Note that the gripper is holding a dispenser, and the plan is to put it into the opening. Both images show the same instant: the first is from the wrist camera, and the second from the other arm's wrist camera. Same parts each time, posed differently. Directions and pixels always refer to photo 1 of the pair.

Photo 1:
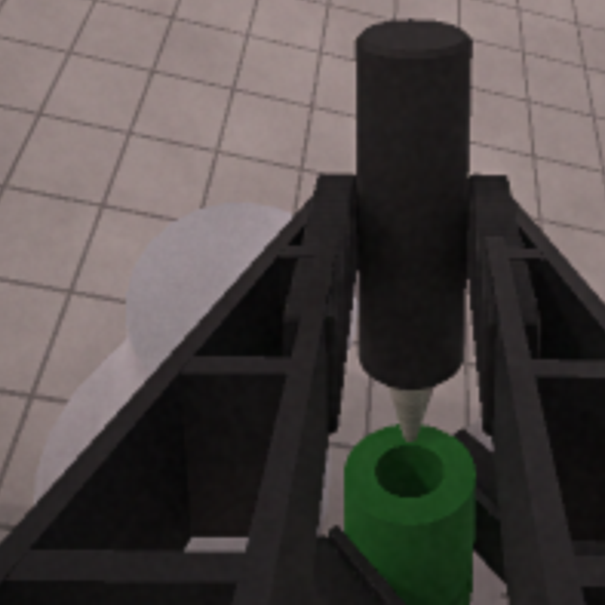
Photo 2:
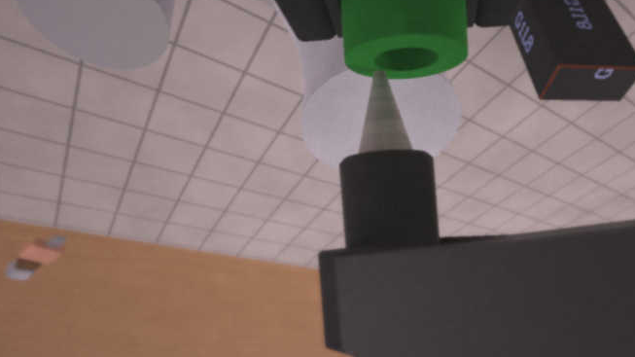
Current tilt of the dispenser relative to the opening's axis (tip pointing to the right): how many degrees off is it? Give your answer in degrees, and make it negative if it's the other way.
0.0
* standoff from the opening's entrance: 0.2 mm

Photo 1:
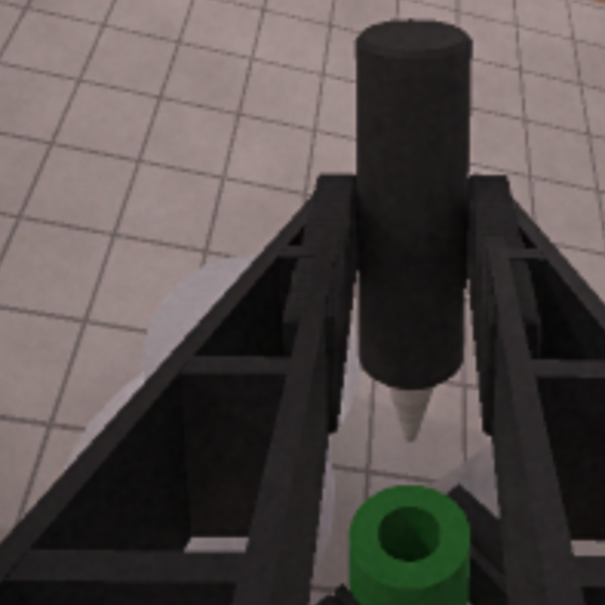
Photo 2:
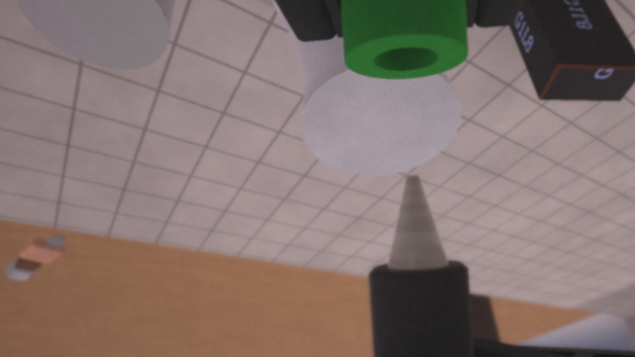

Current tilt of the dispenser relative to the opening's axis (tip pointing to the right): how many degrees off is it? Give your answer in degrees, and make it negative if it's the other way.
0.0
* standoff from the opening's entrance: 21.1 mm

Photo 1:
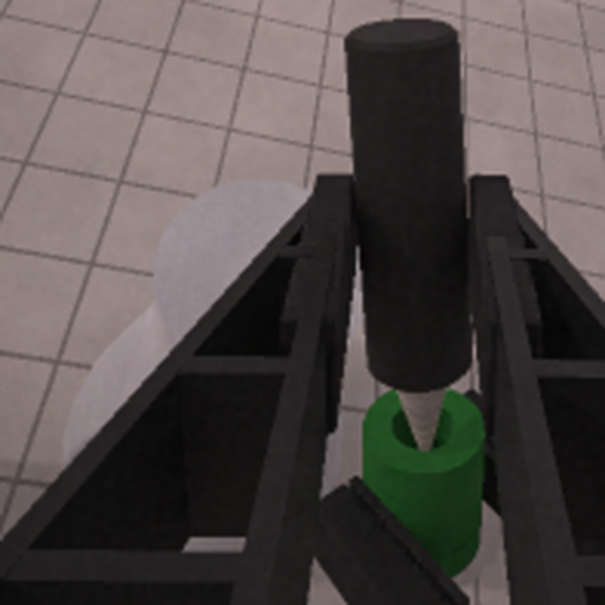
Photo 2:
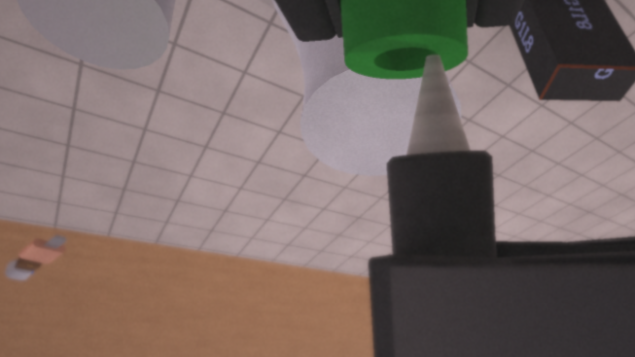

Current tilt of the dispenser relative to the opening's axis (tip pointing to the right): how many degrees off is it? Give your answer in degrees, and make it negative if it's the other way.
3.6
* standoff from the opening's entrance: 1.5 mm

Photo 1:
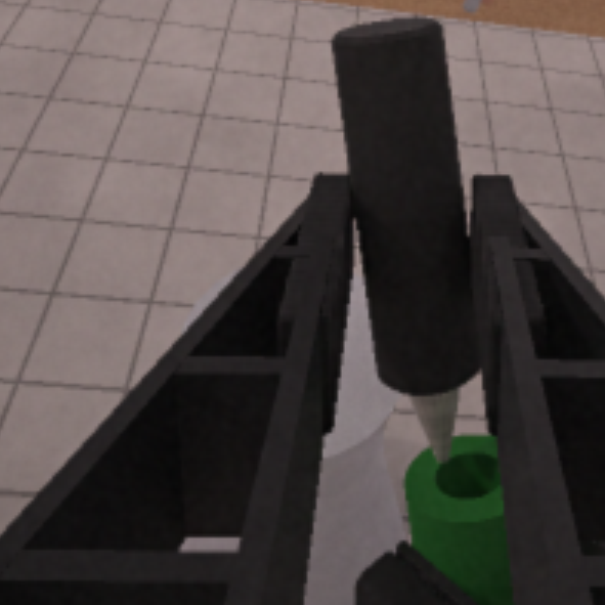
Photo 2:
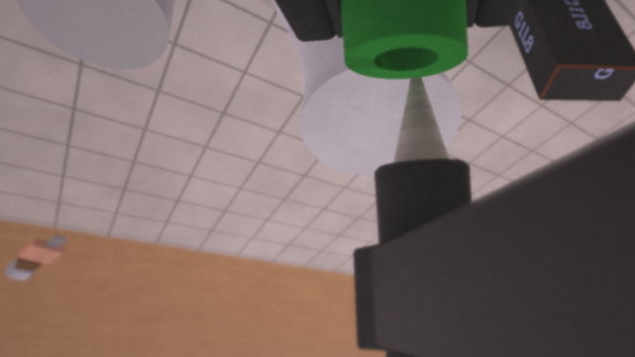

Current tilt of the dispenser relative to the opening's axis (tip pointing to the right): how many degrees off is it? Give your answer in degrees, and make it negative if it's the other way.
0.0
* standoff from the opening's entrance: 2.2 mm

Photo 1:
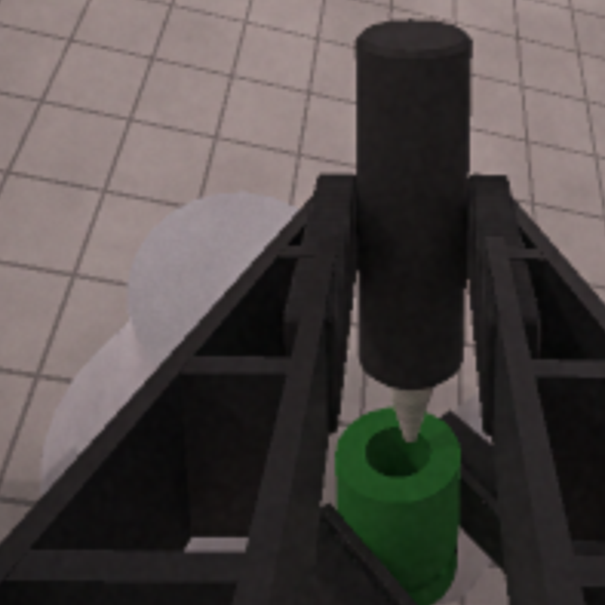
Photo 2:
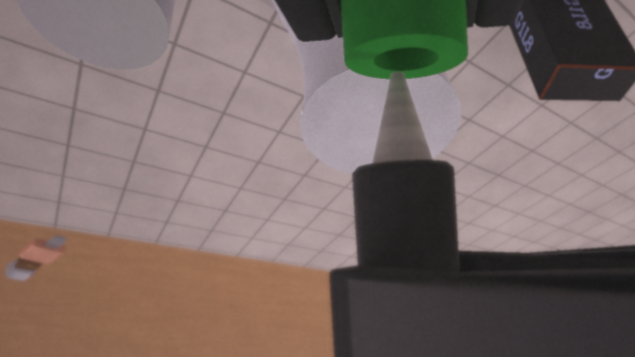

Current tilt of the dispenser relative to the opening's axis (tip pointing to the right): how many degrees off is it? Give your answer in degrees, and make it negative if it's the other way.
0.0
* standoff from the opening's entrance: 2.8 mm
